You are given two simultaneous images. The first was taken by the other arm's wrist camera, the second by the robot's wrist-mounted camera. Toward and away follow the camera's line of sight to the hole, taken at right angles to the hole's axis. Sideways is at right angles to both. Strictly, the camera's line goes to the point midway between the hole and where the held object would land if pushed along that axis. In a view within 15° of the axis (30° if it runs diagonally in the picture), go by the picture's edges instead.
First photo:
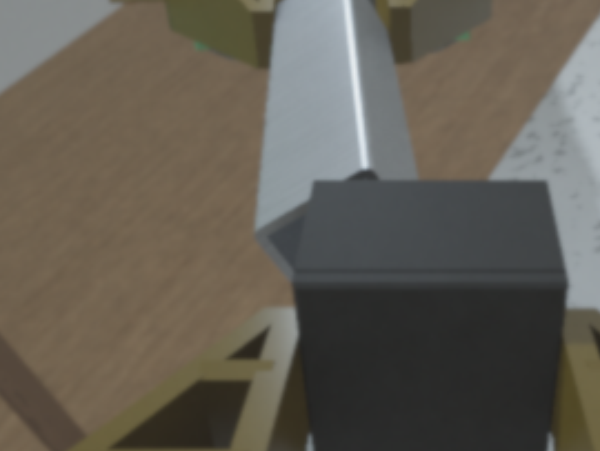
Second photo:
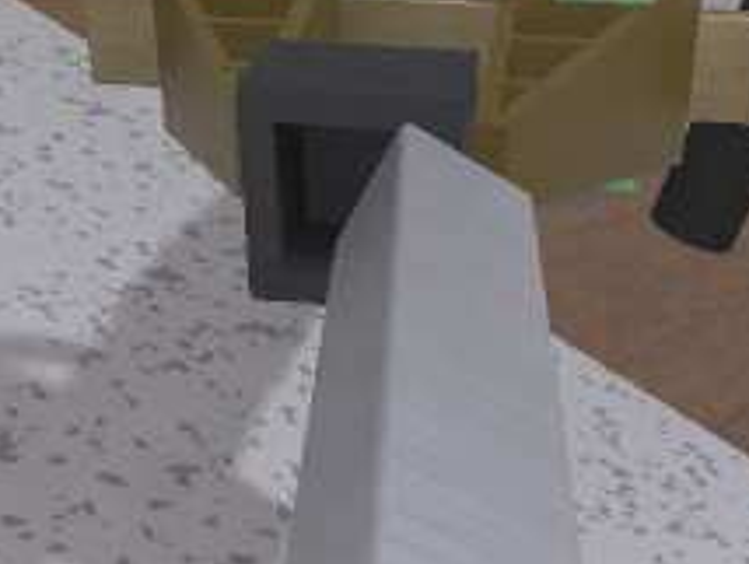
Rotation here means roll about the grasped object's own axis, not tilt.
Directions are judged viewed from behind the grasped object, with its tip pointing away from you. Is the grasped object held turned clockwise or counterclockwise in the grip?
clockwise

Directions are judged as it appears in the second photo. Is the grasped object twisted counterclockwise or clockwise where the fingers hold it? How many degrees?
29° clockwise

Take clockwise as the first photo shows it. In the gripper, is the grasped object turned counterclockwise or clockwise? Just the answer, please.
counterclockwise
